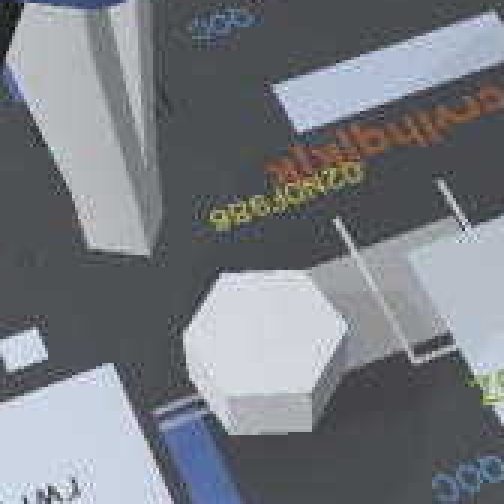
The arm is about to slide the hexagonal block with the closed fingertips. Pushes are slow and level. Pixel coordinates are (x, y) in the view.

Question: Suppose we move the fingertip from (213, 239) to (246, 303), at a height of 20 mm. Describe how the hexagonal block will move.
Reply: It slides along with almost no turn.
